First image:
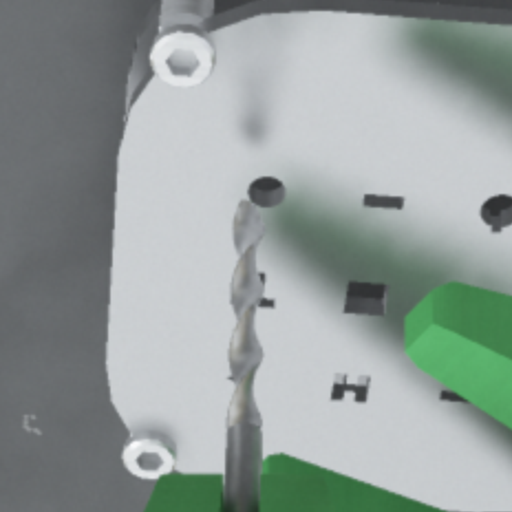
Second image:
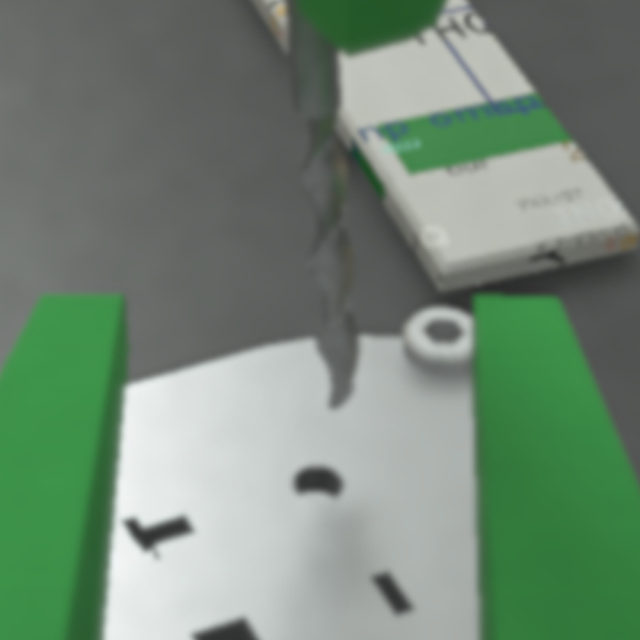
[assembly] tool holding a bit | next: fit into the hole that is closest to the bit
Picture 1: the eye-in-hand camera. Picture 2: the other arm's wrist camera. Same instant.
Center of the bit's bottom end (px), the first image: (249, 209)
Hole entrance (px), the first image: (266, 192)
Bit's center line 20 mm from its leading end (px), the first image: (245, 367)
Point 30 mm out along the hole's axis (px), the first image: (261, 395)
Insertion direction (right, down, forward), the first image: [0.07, -0.69, 0.72]
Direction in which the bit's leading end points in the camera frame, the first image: [0.06, -0.78, 0.63]
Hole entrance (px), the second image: (318, 483)
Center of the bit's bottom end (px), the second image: (341, 395)
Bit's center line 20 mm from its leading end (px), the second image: (324, 190)
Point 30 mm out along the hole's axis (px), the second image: (341, 155)
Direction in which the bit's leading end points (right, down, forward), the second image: [0.11, 0.71, 0.69]
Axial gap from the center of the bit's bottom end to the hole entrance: 6.4 mm
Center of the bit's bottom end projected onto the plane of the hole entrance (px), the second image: (336, 458)
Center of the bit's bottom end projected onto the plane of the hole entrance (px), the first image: (250, 171)

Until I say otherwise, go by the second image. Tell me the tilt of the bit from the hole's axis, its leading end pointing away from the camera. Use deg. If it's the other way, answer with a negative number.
5

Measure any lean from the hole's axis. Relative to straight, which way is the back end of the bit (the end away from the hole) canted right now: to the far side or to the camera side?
Camera side

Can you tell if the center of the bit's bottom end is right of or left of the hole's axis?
Right

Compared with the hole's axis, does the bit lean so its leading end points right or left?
Right

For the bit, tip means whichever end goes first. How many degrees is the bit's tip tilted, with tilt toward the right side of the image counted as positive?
6°

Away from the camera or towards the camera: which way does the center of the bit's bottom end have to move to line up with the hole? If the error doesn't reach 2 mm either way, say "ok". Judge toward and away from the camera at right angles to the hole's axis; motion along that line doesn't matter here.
Towards

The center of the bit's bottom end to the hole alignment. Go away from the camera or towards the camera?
Towards

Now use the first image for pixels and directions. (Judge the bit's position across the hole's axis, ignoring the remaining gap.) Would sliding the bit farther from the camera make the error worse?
No

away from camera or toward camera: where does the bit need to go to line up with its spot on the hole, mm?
away from camera, 2.5 mm
